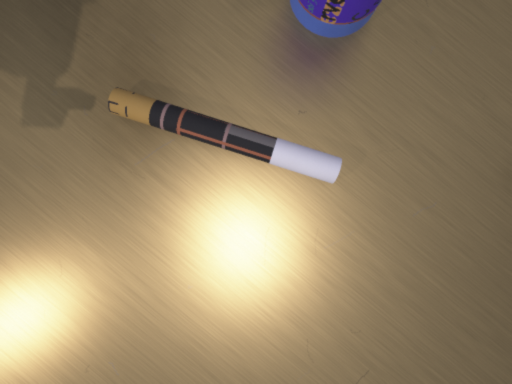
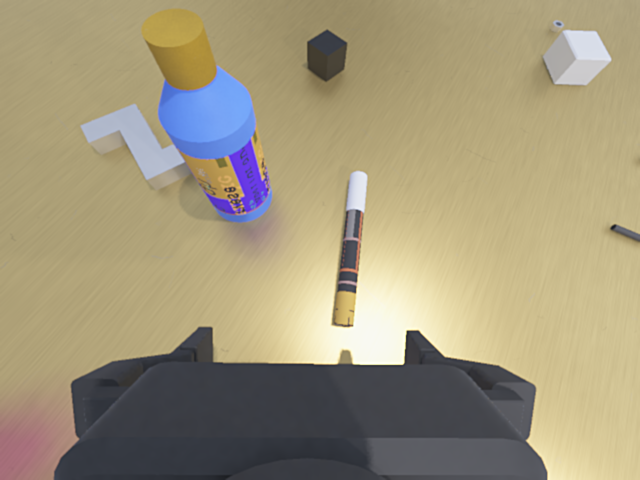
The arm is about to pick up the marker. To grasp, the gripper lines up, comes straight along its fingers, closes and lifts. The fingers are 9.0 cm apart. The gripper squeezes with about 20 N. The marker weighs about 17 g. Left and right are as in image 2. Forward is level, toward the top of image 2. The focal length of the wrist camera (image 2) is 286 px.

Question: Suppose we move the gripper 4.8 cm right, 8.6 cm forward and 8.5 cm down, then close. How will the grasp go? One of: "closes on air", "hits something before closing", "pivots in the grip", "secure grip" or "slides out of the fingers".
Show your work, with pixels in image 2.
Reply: Open fingertips: (314, 242) and (417, 245)
Their height above the table: 1.0 cm
Way in: clear.
The fingers overlap it by 1.1 cm from their tips.
Width at the pads: 1.5 cm
Once gripped, the pads press on it head-on.
Weight: about 17 g
Center of mass: (351, 242)
The pads can hold that.
Answer: secure grip
